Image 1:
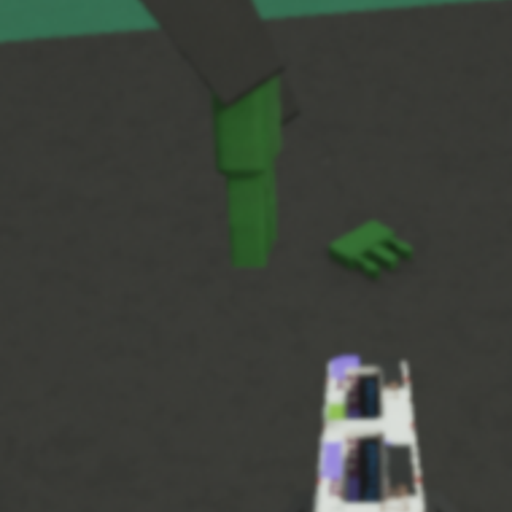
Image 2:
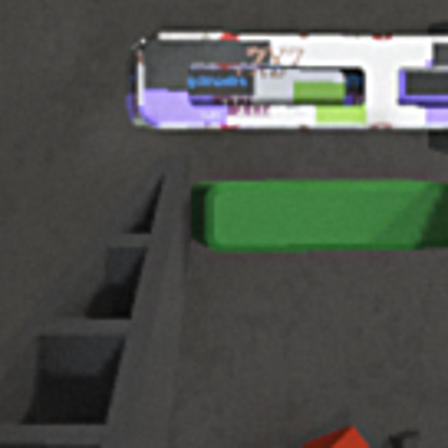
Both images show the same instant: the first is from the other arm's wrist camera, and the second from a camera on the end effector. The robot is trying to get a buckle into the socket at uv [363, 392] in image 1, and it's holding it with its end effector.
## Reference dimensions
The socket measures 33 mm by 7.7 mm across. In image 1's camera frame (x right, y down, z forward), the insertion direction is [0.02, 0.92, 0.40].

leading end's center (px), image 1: (255, 251)
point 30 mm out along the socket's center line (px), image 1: (361, 238)
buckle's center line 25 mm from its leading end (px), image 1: (248, 114)
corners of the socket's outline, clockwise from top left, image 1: (345, 368), (381, 367), (384, 419), (342, 420)
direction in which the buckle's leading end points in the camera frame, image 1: [0.02, 0.92, 0.40]
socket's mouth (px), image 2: (278, 86)
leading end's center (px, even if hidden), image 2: (282, 206)
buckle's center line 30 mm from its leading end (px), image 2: (328, 215)
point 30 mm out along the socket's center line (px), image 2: (319, 78)
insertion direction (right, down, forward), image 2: [-0.22, 0.00, 0.98]
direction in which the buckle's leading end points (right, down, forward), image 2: [-0.21, 0.00, 0.98]
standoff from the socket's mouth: 27.1 mm
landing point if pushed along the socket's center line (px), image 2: (249, 199)
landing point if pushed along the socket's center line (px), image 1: (262, 385)
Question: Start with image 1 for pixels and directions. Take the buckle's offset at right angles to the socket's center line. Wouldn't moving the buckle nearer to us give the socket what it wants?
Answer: Yes
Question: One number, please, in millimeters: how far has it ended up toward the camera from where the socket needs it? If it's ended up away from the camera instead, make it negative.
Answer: -6.4 mm
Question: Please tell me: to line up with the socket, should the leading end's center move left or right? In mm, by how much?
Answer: right, 20.1 mm
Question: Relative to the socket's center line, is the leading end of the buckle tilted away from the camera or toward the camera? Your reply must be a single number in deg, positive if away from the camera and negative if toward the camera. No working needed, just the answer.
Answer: 0
